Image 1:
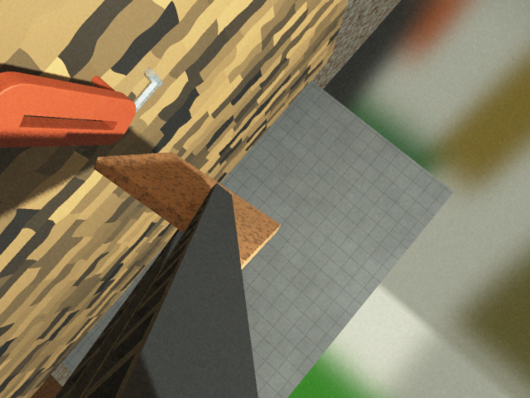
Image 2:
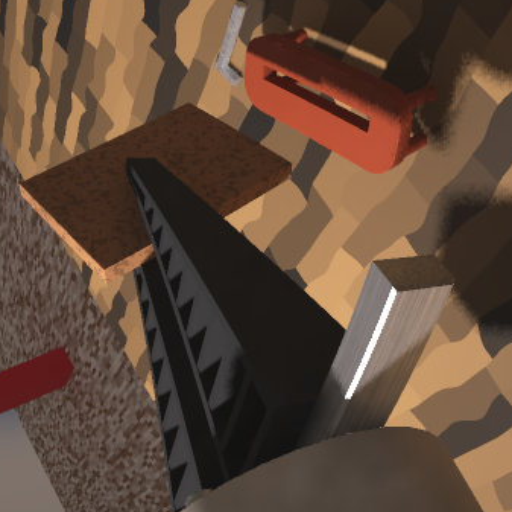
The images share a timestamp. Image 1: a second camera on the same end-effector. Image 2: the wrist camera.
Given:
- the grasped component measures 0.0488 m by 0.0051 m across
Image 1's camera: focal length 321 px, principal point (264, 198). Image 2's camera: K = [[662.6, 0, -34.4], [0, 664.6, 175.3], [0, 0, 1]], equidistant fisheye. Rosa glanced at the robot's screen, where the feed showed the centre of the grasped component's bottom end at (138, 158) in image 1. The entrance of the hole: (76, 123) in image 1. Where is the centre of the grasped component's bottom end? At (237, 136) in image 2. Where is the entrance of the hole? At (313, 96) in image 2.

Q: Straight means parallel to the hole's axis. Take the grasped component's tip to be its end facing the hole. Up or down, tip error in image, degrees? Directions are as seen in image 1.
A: Down 6°

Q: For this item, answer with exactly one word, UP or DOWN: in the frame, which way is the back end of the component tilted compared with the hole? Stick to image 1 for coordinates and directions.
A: UP

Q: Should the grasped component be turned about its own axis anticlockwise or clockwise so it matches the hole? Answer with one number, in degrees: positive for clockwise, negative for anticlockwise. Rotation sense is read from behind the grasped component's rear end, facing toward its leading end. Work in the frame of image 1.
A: 0

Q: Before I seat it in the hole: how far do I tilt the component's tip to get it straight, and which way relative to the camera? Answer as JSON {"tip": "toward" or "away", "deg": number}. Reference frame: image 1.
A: {"tip": "toward", "deg": 4}

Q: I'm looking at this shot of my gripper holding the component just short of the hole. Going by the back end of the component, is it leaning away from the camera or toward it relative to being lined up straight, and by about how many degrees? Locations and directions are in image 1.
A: Toward the camera, 4°

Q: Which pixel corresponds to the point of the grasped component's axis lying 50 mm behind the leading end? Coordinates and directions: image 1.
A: (230, 221)

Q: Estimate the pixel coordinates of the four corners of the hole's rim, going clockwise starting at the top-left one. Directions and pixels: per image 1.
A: (24, 114), (118, 121), (113, 130), (19, 127)

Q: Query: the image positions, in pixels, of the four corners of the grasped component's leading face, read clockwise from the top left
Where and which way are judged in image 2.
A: (189, 102), (292, 162), (292, 177), (190, 114)

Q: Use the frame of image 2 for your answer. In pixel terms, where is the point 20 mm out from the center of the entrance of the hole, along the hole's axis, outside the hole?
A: (273, 111)

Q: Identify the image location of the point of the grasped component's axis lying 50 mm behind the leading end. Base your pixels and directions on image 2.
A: (108, 204)

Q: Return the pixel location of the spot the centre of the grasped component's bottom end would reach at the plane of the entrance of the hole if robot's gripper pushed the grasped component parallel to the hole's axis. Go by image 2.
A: (306, 110)

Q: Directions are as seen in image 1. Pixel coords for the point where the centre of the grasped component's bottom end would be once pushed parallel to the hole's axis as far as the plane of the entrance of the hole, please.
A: (86, 112)
